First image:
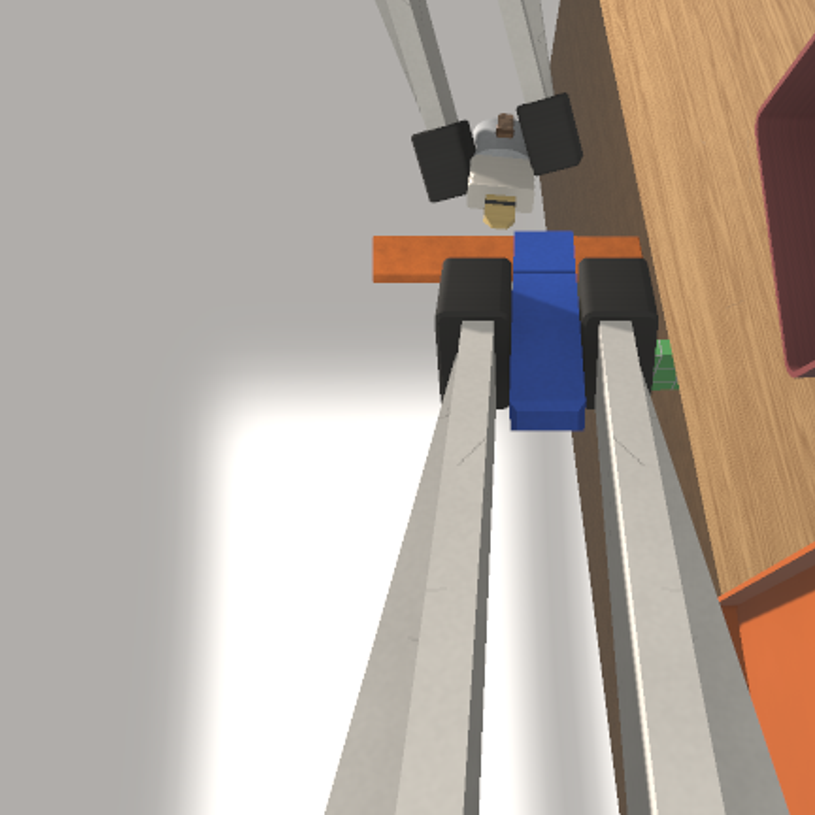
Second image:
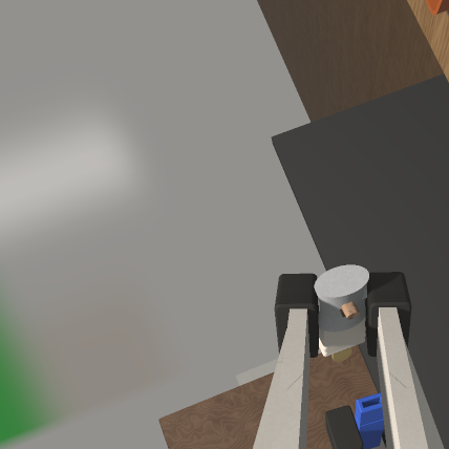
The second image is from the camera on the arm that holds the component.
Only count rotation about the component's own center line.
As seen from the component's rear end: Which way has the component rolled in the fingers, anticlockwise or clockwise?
Anticlockwise

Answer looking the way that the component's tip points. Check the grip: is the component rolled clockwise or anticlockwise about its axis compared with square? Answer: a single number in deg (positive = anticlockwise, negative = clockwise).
22
